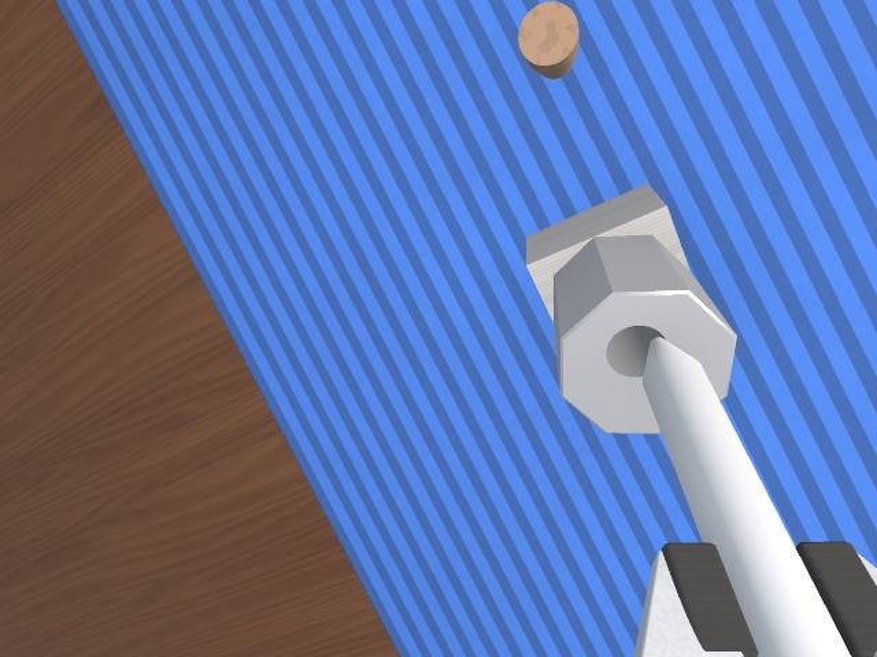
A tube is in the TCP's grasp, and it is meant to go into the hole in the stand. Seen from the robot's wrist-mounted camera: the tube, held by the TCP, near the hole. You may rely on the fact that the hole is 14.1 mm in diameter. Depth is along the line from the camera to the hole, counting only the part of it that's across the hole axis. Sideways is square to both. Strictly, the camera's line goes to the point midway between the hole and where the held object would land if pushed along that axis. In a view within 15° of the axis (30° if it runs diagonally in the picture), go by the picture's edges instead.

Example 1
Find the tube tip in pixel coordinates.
[657, 342]

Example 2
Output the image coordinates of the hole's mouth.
[636, 352]

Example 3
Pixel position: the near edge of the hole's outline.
[627, 327]

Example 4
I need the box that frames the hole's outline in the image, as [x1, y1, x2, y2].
[606, 325, 668, 377]

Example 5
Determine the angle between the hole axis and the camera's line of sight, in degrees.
30

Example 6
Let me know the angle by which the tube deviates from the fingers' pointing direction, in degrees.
0

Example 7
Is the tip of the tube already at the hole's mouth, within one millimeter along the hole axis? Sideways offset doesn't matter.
Yes

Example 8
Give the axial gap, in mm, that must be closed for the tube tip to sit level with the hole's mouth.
1 mm

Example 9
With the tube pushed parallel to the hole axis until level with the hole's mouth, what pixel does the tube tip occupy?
[656, 341]

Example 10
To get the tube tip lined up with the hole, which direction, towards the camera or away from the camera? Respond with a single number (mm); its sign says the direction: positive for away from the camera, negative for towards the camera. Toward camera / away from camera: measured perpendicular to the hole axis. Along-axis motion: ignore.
1

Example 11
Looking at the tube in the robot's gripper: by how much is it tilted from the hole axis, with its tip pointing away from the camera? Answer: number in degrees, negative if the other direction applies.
-15

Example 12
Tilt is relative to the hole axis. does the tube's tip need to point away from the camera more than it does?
yes

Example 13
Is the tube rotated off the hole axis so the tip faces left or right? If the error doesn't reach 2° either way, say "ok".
ok
